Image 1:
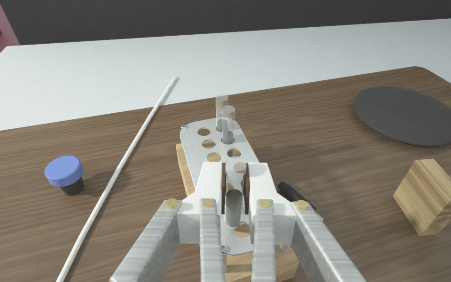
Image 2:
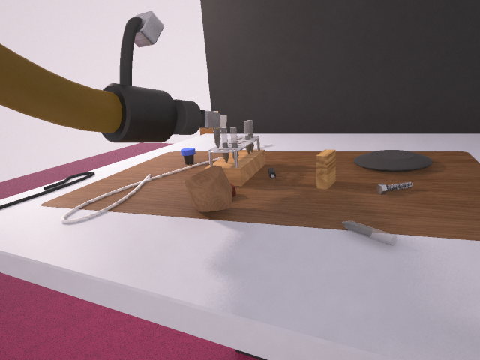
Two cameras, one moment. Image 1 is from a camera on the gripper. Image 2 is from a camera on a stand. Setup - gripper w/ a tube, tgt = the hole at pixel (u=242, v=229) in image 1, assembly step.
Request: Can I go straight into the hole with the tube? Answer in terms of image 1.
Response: No. Move the tube 6.1 mm to the right. Then slide it straight in.
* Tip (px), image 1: (232, 227)
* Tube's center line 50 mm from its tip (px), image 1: (235, 172)
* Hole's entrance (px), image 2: (221, 149)
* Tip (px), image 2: (218, 148)
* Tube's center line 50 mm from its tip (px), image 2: (215, 115)
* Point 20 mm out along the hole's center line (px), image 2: (220, 136)
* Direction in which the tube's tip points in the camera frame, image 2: [0.07, 0.95, 0.30]
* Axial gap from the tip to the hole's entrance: 1.6 mm
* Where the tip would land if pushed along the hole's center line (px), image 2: (218, 149)
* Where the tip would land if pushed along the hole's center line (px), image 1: (232, 229)
